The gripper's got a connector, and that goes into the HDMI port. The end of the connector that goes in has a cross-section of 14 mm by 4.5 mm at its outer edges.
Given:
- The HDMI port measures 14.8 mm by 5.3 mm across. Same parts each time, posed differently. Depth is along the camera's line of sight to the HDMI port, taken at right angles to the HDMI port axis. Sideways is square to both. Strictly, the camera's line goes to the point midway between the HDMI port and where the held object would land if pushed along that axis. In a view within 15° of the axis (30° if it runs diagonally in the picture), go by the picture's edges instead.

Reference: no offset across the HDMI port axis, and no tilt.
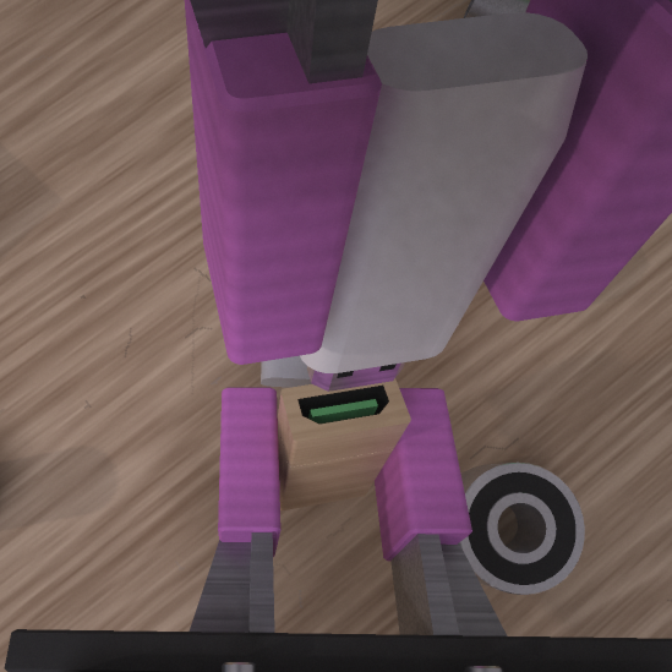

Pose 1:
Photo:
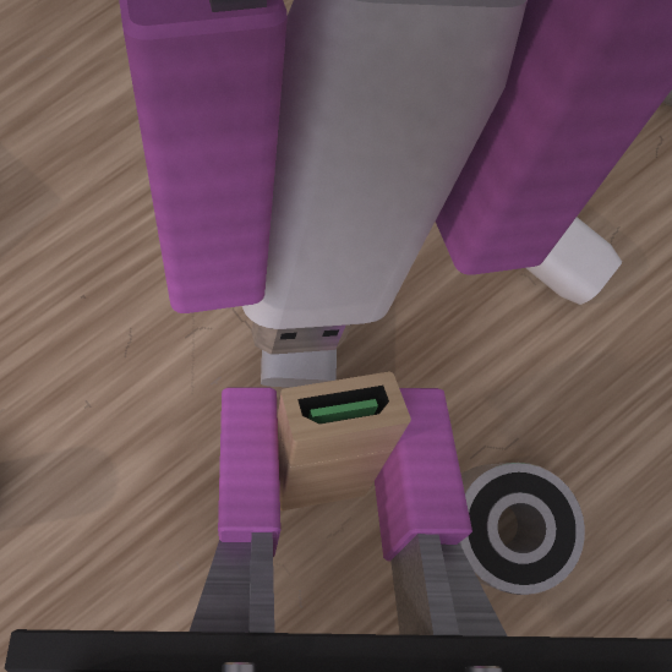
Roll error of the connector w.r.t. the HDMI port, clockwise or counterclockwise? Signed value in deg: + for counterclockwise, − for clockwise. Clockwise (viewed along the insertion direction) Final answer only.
-1

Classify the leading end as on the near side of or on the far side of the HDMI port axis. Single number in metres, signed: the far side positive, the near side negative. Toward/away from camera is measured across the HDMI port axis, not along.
0.0018

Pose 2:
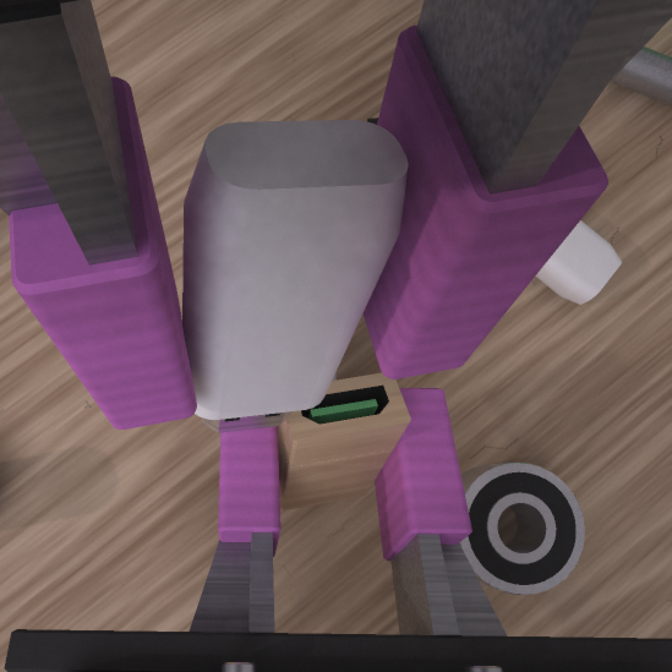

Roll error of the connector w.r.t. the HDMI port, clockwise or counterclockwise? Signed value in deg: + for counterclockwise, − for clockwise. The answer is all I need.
0

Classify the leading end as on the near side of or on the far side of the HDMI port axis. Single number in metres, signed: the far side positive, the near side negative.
-0.0076

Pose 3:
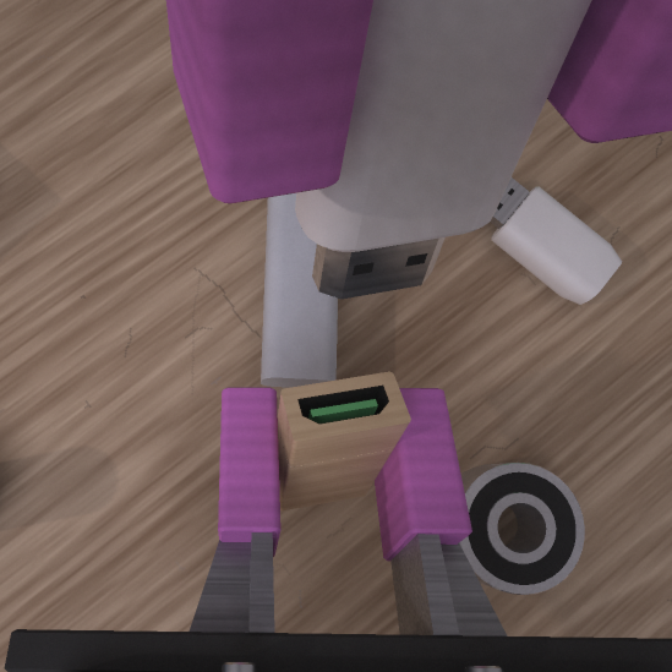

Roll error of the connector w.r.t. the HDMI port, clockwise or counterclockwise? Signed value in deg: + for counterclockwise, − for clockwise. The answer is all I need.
2

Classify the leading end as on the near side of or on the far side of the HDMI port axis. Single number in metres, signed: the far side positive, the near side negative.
0.0003

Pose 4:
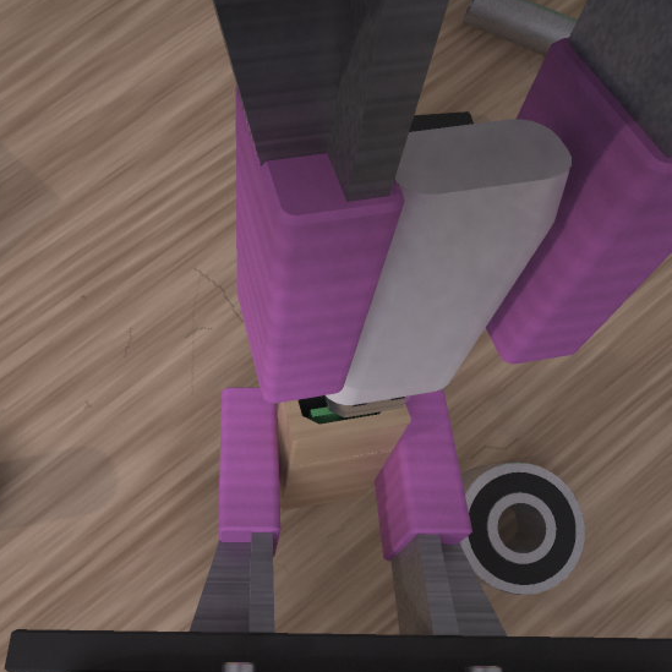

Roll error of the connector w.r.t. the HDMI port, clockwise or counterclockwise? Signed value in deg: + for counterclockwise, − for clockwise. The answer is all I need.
0

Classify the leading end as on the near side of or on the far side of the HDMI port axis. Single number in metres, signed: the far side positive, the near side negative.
0.0021
